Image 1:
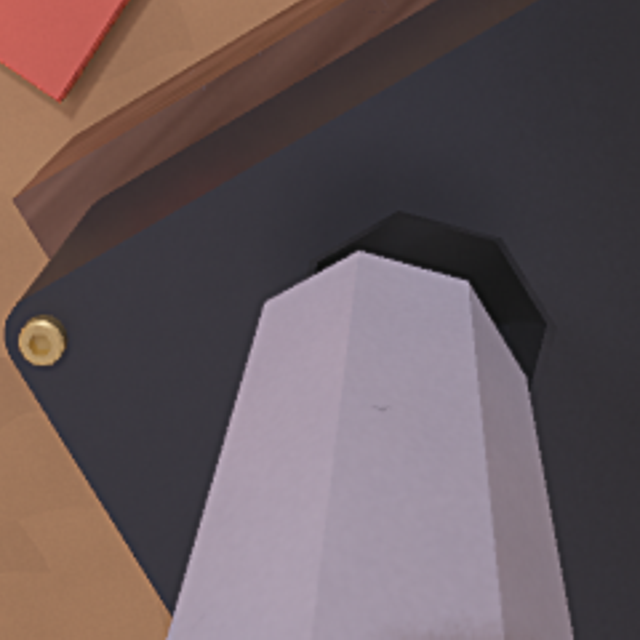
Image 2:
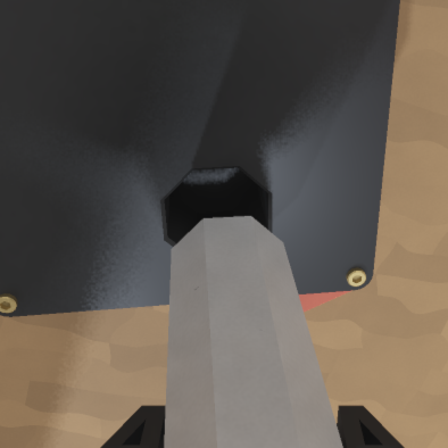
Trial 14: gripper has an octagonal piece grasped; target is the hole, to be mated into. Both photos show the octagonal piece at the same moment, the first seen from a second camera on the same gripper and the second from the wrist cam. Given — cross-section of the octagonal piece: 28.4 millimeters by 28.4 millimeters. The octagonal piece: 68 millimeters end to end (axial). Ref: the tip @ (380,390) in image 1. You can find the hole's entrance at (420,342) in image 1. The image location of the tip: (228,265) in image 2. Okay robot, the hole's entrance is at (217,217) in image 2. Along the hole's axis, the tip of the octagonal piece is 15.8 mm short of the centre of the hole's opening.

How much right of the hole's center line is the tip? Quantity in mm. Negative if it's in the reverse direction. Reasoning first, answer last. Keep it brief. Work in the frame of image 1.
Tip at (380,390), hole at (420,342)
Gap along the axis ≈ 15.8 mm
Pushed straight in, it lands at (385,312)
Its miss has a component of 35.4 px left
Scale that way ≈ 8.23 px/mm
Offset = 35.4 / 8.23 = 4.3 mm
Answer: -4.3
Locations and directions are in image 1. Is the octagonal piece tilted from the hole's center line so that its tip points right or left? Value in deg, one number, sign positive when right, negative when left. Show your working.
Tip at (380,390)
20 mm back along its center line: (372,532)
If it were straight, that would be at (372,532)
The difference has a component of 0.0 px right
At about 11.61 px/mm, that's 0.0 / 11.61 = 0.0 mm
Its rear end leans asin(0.0 / 20) = 0° that way
Answer: 0
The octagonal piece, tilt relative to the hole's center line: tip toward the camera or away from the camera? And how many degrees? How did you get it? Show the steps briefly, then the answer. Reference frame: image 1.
Tip at (380,390)
20 mm back along its center line: (372,532)
If it were straight, that would be at (372,532)
The difference has a component of 0.0 px toward the camera
At about 11.04 px/mm, that's 0.0 / 11.04 = 0.0 mm
Its rear end leans asin(0.0 / 20) = 0° that way
Answer: 0 degrees
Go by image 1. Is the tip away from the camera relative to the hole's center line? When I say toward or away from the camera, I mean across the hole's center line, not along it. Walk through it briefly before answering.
Image 1: tip at (380,390), hole at (420,342)
Image 2: tip at (228,265), hole at (217,217)
Let g be the gap along the axis, d the offset away from image 1's camera, and s the offset to the right in image 1
s ≈ -4.3 mm
In image 1 it looks 4.7 mm out along the axis: 0.5 g + 0.86 d + 0.03 s = 4.7
In image 2 it looks 12.5 mm out along the axis: 0.5 g - 0.7 d - 0.51 s = 12.5
Solving: g = 15.7 mm, d = -3.5 mm
Answer: No
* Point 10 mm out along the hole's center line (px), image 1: (420,392)
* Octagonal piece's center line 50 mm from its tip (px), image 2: (247,424)
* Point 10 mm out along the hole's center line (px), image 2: (219,236)
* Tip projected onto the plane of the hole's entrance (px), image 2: (224,233)
